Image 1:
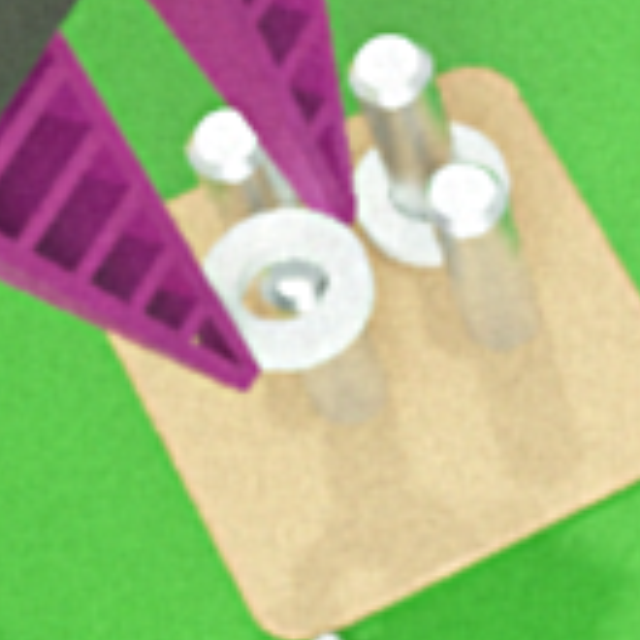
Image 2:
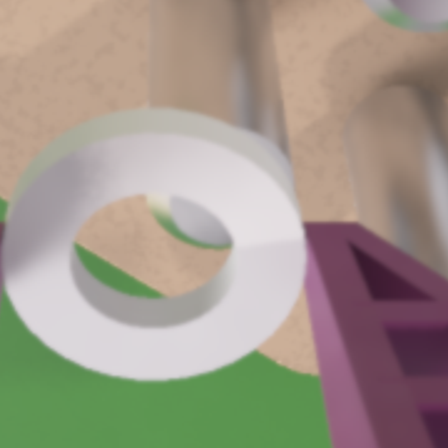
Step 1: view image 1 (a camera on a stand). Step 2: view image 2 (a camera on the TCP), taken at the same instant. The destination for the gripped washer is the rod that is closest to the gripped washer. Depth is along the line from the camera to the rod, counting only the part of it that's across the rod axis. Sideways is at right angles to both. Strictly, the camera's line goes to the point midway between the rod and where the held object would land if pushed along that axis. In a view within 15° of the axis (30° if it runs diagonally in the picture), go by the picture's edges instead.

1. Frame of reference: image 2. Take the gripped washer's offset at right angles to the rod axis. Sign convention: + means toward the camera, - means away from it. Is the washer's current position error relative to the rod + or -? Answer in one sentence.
The error is -.

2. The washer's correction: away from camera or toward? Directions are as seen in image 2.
Toward the camera.

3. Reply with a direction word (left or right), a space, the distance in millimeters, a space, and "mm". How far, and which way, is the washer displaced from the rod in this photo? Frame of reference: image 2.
left 5.7 mm

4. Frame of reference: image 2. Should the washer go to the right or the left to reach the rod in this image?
The right
